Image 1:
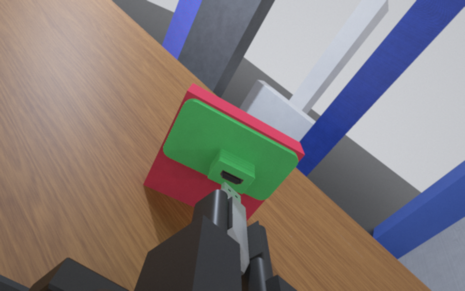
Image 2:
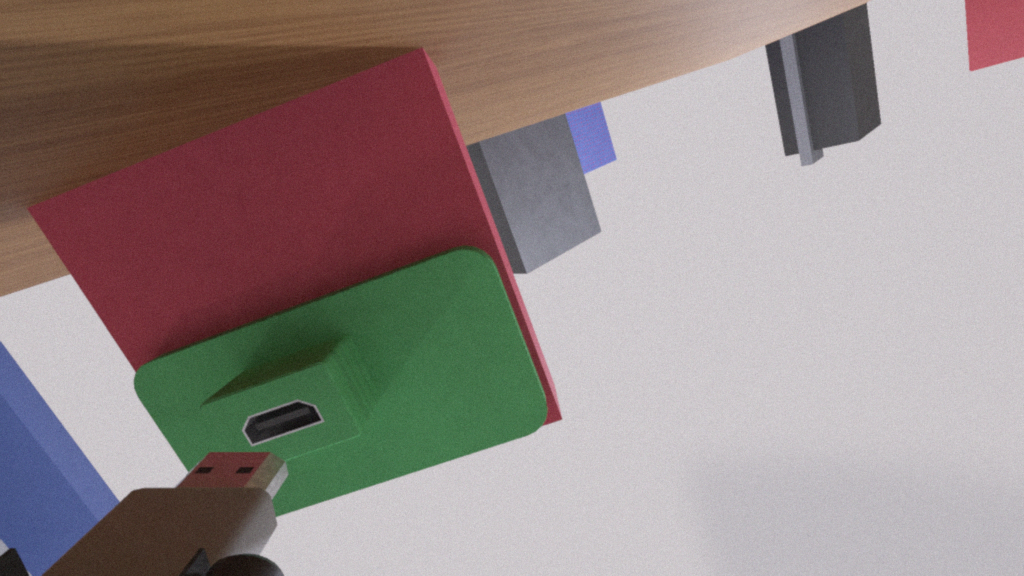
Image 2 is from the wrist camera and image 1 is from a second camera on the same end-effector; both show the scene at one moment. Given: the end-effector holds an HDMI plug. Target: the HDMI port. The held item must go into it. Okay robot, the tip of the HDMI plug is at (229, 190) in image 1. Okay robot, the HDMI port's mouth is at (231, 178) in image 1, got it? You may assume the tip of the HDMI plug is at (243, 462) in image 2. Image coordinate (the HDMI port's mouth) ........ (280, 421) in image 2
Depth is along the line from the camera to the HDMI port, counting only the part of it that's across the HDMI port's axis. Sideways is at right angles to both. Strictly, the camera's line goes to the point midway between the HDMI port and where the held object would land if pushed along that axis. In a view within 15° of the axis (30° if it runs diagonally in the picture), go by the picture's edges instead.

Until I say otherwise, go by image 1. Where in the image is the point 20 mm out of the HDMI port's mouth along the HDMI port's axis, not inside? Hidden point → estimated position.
(229, 200)
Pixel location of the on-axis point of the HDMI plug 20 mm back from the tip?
(229, 215)
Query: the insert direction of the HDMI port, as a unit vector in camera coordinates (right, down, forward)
[0.06, -0.50, 0.87]
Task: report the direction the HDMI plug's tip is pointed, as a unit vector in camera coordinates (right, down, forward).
[0.00, -0.47, 0.88]
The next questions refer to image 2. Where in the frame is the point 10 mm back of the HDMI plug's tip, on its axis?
(202, 512)
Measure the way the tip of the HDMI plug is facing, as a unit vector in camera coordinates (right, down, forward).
[0.00, -0.33, 0.94]
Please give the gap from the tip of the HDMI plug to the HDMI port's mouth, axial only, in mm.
12.0 mm
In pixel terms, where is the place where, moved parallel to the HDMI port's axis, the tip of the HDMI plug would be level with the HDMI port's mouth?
(280, 420)
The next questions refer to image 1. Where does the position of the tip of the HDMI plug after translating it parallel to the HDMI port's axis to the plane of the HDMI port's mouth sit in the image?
(231, 178)
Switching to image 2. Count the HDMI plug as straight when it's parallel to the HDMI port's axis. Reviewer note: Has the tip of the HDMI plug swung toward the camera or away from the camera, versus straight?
The tip has swung 3° toward the camera.
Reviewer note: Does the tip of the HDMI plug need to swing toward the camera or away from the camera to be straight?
The tip needs to swing 3° away from the camera.
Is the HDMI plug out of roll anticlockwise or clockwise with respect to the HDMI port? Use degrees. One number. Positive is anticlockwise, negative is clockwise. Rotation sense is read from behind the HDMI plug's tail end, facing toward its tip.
-20
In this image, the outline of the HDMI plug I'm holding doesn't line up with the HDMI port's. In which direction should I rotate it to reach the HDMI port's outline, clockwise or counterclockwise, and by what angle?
Counterclockwise, 20°.
